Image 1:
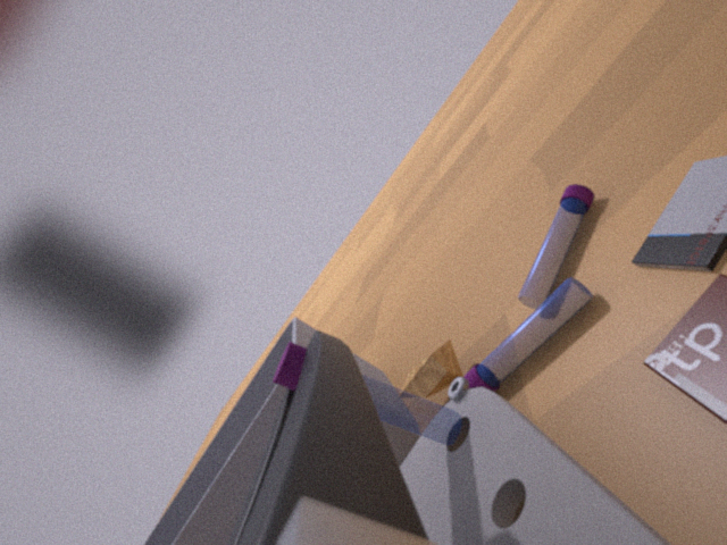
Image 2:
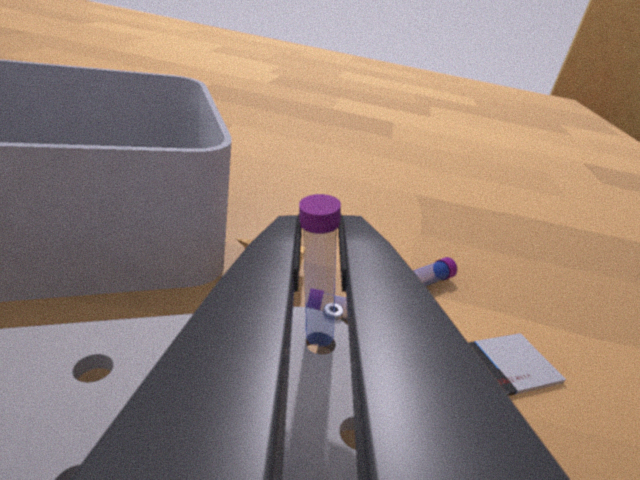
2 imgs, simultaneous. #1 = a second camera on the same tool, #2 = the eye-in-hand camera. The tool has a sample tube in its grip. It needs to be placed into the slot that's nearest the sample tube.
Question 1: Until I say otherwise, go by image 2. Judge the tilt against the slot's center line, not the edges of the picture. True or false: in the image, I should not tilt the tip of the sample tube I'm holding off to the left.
False
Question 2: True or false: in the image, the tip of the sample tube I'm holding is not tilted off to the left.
True
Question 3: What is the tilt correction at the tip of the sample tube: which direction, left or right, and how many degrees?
Left, 9°
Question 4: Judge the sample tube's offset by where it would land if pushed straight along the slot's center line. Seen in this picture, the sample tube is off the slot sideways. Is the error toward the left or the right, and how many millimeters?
Toward the left, 0.6 mm
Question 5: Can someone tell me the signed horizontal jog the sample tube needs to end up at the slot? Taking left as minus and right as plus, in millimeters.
+0.6 mm
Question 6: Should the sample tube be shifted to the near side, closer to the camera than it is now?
Yes
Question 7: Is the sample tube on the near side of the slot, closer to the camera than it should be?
No
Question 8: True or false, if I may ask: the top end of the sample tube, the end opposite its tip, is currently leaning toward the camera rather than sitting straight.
True
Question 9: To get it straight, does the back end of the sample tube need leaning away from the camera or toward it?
Away from the camera
